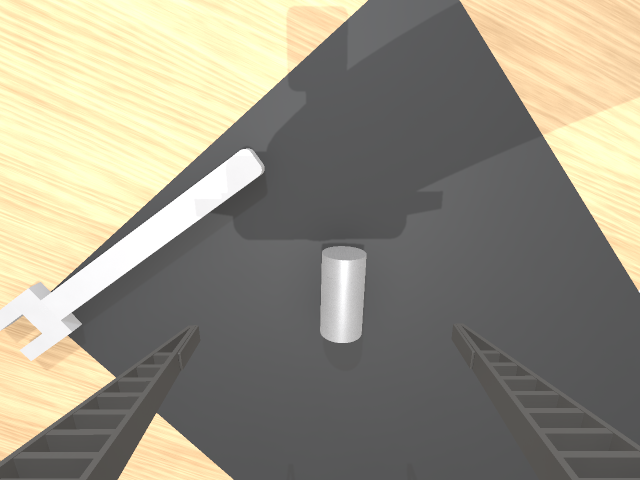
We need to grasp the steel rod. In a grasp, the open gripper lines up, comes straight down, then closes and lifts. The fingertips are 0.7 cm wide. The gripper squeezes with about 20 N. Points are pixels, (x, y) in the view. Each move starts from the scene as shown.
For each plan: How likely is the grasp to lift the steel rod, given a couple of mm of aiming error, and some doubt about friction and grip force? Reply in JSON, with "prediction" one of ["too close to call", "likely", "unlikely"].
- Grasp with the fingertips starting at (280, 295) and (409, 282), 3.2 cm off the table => {"prediction": "unlikely"}
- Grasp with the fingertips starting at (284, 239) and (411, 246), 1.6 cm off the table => {"prediction": "unlikely"}
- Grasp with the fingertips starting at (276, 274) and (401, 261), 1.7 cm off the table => {"prediction": "too close to call"}
